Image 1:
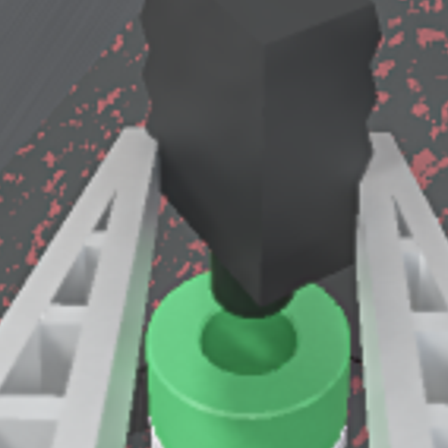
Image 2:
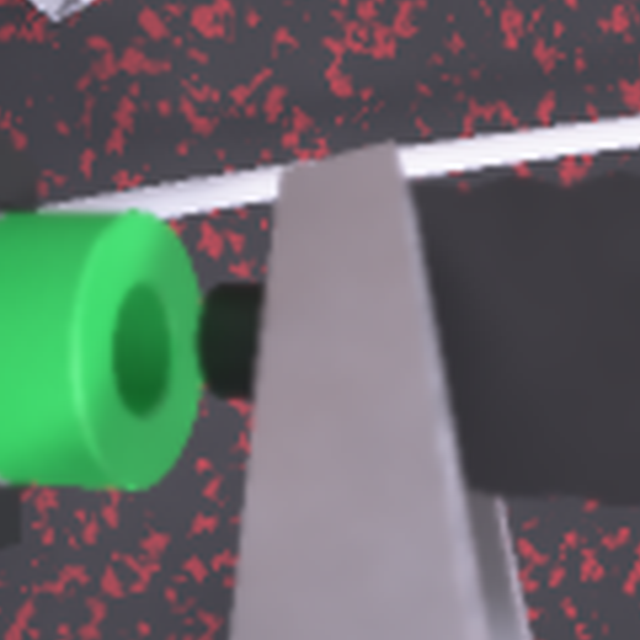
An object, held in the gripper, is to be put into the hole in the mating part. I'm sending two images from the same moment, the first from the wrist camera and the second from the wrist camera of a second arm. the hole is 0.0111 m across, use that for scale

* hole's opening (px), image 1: x=248, y=336
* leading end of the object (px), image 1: x=253, y=289
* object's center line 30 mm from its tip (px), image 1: x=255, y=82
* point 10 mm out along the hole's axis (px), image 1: x=249, y=274
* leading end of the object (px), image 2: x=219, y=340
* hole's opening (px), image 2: x=145, y=350
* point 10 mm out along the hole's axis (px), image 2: x=254, y=351
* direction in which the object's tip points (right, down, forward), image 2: [-0.88, -0.03, 0.47]
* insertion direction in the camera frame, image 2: [-0.88, -0.03, 0.47]
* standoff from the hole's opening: 6 mm
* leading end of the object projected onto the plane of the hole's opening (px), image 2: x=152, y=340
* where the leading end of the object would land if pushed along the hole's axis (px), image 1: x=252, y=327
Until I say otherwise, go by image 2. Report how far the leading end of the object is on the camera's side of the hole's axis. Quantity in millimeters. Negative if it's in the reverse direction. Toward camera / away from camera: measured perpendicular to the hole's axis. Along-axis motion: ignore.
-1
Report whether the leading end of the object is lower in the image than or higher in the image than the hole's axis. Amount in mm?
higher, 1 mm
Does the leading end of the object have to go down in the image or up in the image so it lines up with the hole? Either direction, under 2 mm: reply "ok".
ok
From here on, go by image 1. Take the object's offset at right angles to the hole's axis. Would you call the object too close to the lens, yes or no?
No
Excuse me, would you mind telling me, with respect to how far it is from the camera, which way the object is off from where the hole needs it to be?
Too far from the camera
